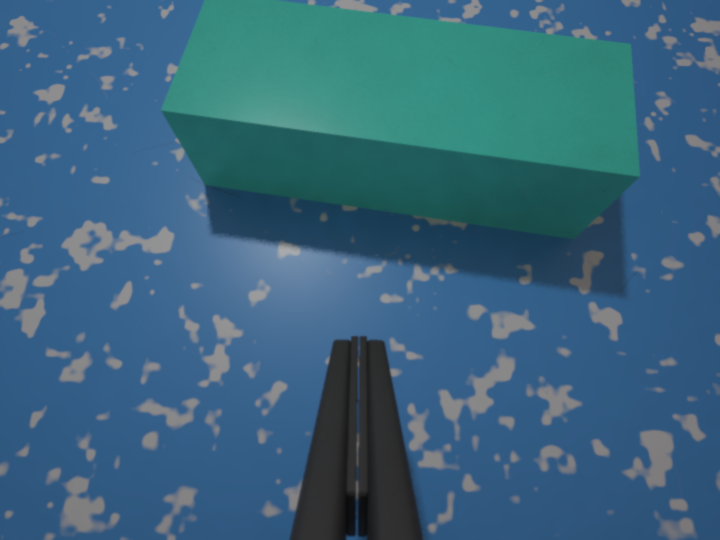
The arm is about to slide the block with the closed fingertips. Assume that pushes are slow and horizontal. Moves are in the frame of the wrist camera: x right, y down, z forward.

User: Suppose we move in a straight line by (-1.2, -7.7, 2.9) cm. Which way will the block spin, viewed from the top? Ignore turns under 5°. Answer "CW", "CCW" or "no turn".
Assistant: CW

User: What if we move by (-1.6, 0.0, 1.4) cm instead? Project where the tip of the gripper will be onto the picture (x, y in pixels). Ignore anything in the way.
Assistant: (292, 346)

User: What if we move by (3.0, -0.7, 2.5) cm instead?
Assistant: (471, 311)

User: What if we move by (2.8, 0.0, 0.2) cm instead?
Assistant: (487, 354)
